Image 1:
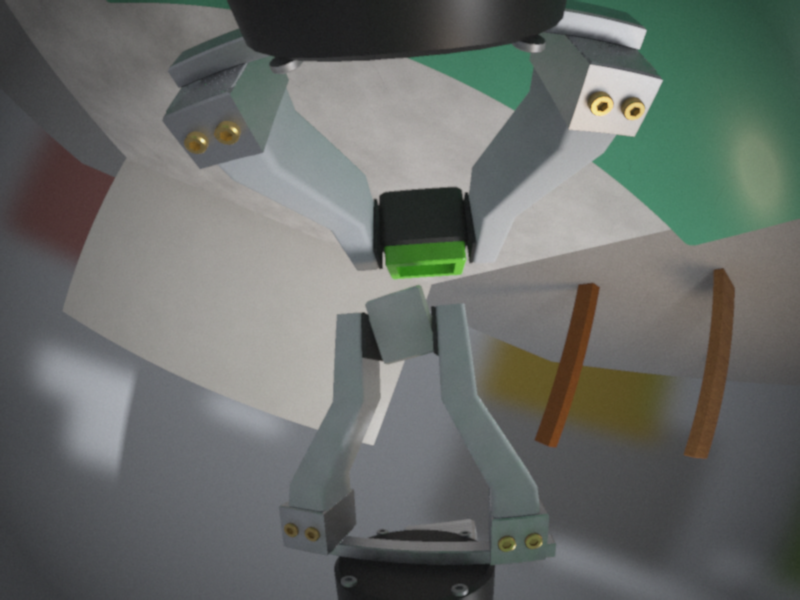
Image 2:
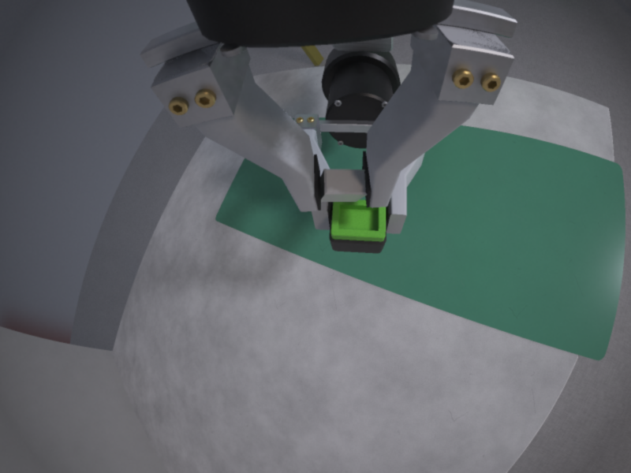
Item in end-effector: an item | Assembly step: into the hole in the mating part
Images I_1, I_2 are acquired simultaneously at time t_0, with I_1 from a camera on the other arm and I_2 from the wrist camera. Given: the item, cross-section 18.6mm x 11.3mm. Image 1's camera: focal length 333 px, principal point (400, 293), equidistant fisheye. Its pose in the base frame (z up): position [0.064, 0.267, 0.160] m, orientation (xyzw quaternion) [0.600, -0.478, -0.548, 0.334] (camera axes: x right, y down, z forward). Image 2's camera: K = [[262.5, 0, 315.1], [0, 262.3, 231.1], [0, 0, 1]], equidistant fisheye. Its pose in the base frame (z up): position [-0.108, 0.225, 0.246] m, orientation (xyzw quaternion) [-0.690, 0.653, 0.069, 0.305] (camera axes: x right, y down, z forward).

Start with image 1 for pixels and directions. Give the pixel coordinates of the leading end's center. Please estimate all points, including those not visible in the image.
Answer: (393, 292)
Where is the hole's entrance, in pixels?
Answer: (426, 270)
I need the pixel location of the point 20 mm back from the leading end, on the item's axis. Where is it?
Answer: (411, 347)
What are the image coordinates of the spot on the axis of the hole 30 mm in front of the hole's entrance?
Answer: (431, 351)
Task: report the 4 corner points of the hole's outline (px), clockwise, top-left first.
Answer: (395, 267), (456, 262), (453, 273), (399, 277)
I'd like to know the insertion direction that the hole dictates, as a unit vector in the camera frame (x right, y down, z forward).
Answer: [-0.05, -0.98, 0.21]
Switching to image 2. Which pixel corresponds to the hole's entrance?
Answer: (358, 217)
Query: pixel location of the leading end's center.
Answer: (337, 191)
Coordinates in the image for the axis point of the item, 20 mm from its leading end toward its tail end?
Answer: (344, 182)
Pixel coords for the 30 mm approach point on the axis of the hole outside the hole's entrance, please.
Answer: (360, 191)
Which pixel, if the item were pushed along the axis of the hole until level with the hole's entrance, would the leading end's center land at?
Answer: (338, 199)
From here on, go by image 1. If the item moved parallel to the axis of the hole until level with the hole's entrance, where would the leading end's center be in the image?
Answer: (392, 264)
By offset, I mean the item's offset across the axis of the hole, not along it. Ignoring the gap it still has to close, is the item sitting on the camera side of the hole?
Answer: Yes
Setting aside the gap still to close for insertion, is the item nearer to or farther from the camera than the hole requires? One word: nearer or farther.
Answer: nearer
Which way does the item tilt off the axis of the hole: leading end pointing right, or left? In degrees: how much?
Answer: Left, 15°
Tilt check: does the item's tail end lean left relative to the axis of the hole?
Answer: No
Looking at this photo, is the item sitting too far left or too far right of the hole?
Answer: It's sitting too far left.
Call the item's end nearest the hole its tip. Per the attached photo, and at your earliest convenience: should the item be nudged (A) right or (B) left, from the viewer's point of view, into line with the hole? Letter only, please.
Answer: A
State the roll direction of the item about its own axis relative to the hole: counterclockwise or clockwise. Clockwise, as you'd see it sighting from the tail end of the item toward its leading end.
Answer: Counterclockwise
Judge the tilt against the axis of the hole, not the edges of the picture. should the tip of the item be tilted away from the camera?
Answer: yes
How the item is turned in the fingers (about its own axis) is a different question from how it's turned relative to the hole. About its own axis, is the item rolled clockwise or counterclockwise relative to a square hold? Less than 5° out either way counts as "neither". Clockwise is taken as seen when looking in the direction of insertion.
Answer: neither
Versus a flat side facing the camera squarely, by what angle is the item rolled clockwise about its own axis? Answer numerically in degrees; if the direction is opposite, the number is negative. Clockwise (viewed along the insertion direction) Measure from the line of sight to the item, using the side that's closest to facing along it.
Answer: -11
